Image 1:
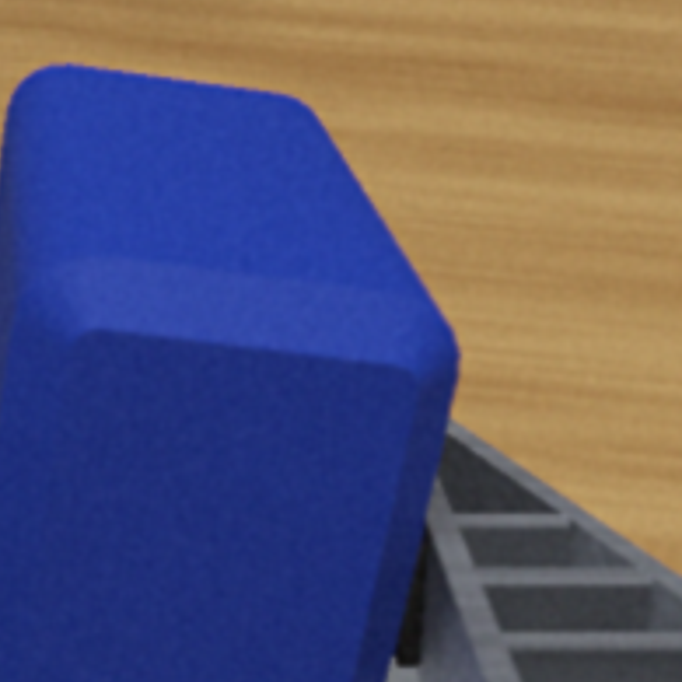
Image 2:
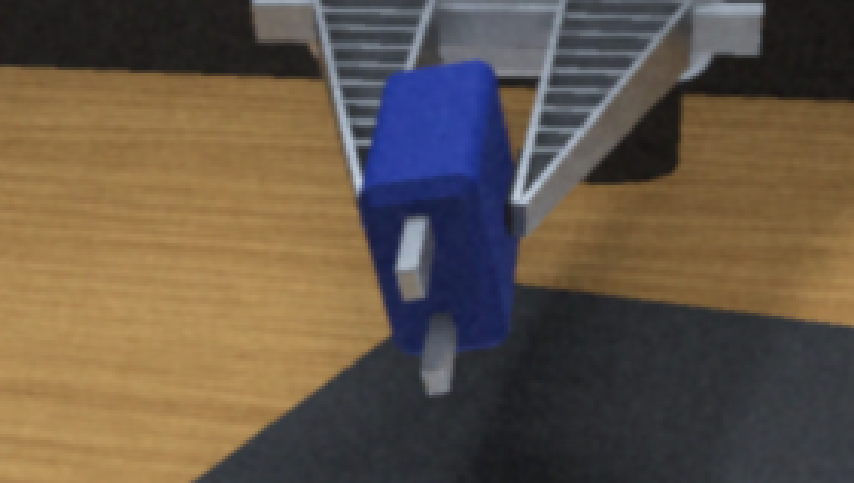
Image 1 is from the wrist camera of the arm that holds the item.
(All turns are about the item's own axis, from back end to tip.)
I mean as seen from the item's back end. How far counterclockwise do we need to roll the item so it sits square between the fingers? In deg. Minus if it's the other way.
9

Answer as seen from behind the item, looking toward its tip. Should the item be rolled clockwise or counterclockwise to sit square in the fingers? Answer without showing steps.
Counterclockwise
